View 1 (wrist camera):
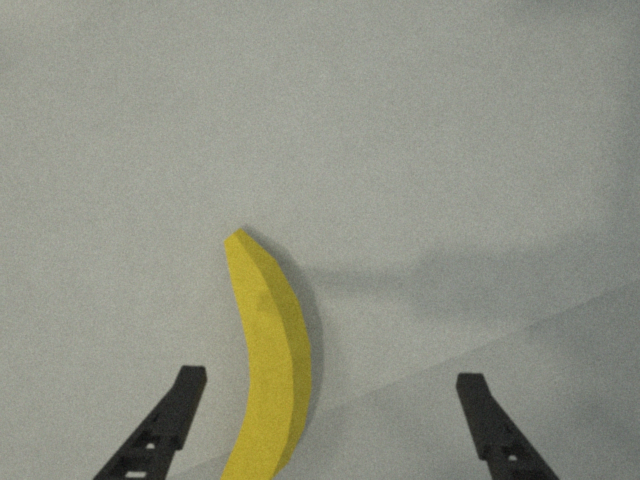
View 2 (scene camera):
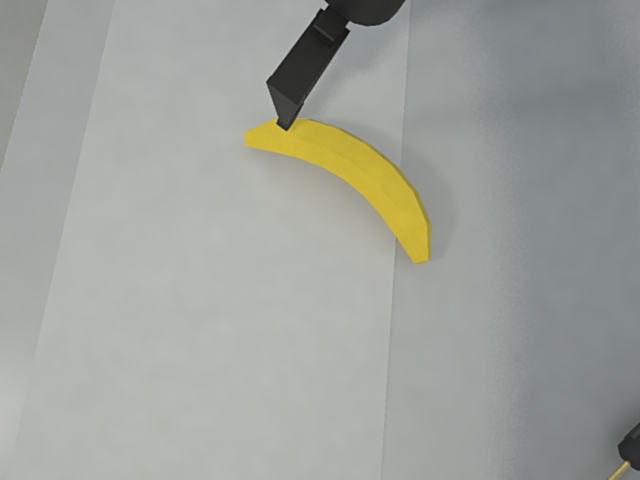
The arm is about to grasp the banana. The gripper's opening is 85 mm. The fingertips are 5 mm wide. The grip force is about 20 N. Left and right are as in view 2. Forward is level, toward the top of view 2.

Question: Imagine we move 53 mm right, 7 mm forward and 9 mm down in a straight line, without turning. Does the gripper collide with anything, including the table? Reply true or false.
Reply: false
